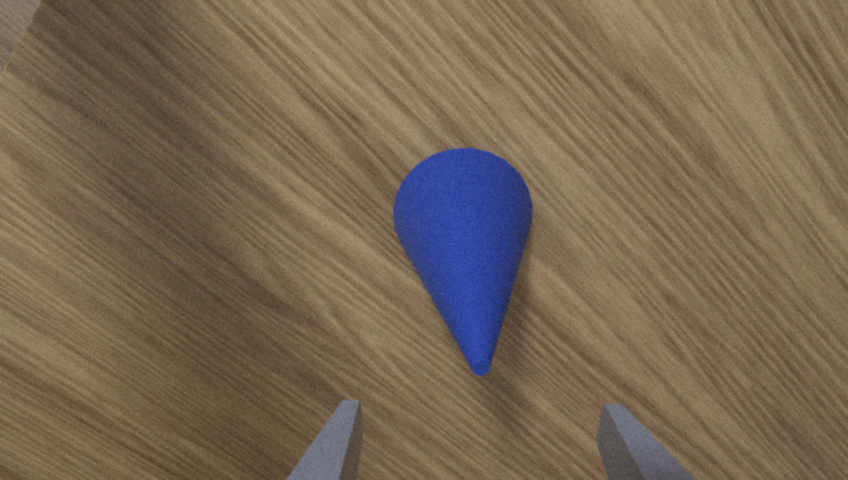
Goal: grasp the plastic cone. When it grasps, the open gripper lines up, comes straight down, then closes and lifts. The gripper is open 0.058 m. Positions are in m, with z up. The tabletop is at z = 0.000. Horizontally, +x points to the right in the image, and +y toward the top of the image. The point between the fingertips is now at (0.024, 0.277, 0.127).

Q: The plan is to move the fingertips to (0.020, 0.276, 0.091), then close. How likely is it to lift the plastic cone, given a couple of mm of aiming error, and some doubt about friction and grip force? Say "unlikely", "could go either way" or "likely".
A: likely
